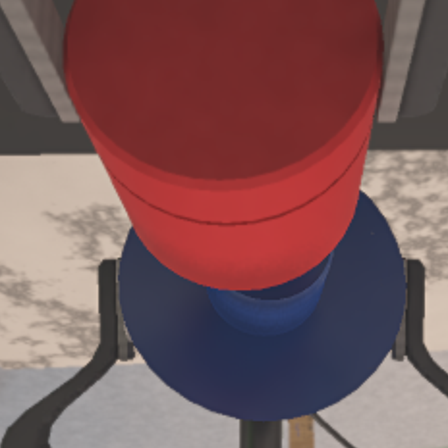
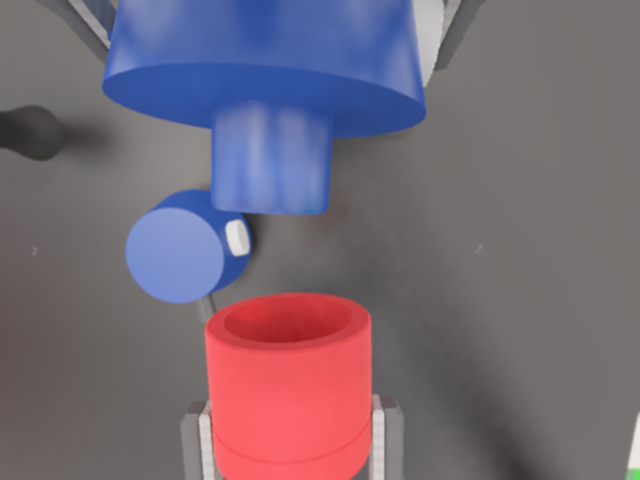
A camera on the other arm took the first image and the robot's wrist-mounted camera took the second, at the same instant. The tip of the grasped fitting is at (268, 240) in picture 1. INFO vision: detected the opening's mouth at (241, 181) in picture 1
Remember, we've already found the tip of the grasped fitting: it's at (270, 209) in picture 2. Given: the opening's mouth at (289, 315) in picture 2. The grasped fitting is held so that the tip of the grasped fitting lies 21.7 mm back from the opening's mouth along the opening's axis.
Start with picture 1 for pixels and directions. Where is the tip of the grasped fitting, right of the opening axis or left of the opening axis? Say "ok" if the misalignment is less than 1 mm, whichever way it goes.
Right
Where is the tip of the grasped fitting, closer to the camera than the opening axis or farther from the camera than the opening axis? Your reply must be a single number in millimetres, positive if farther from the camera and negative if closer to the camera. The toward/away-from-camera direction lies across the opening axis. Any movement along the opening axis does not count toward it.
1.1
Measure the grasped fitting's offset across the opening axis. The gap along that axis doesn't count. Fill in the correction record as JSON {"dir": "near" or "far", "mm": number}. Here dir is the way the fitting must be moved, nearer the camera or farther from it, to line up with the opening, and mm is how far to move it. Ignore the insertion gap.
{"dir": "near", "mm": 1.1}
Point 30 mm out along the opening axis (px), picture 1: (253, 267)
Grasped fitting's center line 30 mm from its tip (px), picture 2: (275, 51)
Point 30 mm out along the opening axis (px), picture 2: (283, 166)
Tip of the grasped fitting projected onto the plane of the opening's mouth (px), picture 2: (275, 313)
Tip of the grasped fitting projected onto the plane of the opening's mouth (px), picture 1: (263, 171)
